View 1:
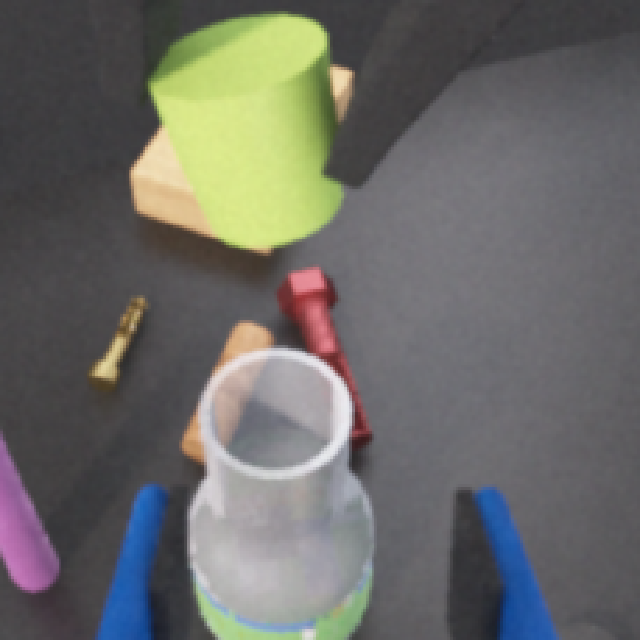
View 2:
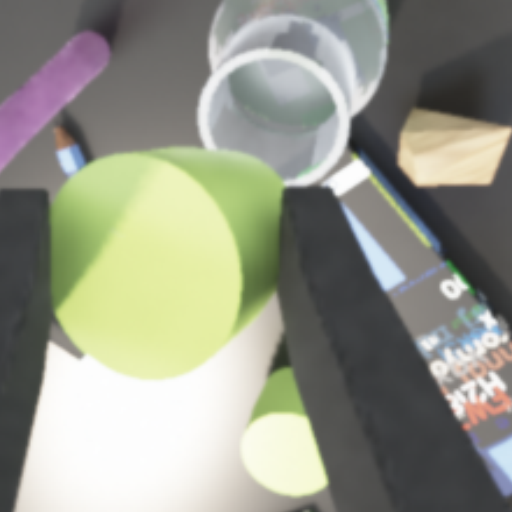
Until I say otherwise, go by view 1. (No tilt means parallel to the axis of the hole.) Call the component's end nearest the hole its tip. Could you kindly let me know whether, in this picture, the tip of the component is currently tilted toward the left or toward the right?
The tip is tilted toward the right.
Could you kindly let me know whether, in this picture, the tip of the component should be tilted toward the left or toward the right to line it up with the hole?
The tip should be tilted toward the left.
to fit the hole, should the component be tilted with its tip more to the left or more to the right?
left
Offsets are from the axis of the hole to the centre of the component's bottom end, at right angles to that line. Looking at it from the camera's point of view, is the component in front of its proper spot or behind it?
behind
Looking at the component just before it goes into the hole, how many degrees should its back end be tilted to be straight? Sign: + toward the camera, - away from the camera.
+17°
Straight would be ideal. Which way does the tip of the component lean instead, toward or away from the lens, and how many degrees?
Toward the lens, 17°
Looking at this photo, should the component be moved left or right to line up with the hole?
It should be moved left.
